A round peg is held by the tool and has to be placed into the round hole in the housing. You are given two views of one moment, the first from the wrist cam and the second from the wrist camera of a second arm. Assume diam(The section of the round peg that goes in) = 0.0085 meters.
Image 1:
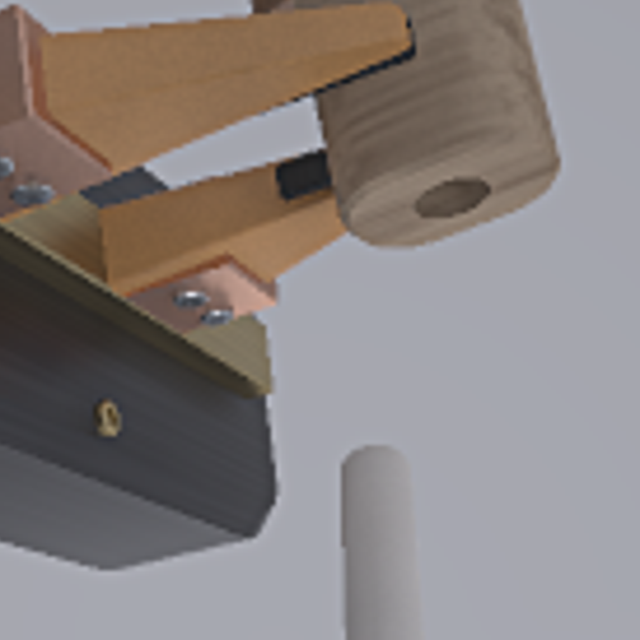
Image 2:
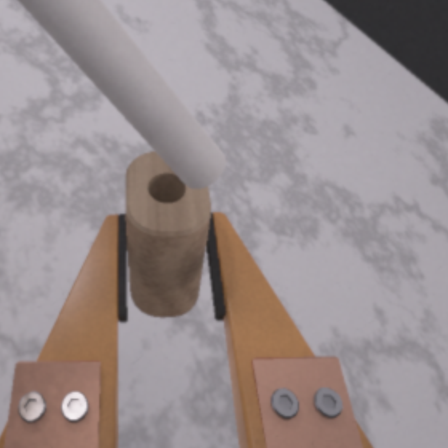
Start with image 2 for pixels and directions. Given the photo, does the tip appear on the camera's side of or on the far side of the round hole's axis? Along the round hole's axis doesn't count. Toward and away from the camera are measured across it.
Camera's side
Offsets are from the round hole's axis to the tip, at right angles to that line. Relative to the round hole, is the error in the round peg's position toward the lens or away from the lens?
Toward the lens
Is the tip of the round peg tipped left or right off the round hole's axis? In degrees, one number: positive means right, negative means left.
34
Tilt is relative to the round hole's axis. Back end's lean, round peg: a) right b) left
b
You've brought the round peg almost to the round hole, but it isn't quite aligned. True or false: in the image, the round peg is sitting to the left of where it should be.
False
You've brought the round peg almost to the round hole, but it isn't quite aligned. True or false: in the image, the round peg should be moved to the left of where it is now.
True
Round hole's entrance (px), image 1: [451, 198]
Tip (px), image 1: [375, 472]
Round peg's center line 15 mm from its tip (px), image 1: [380, 558]
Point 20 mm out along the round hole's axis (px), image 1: [489, 358]
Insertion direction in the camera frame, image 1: [-0.19, -0.97, 0.18]
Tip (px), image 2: [203, 168]
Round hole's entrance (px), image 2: [166, 187]
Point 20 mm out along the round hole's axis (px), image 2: [169, 127]
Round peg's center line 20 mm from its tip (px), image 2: [139, 92]
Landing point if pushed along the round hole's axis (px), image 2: [194, 252]
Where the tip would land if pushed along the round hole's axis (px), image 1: [330, 265]
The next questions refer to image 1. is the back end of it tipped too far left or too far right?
left
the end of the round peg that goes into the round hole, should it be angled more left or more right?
left
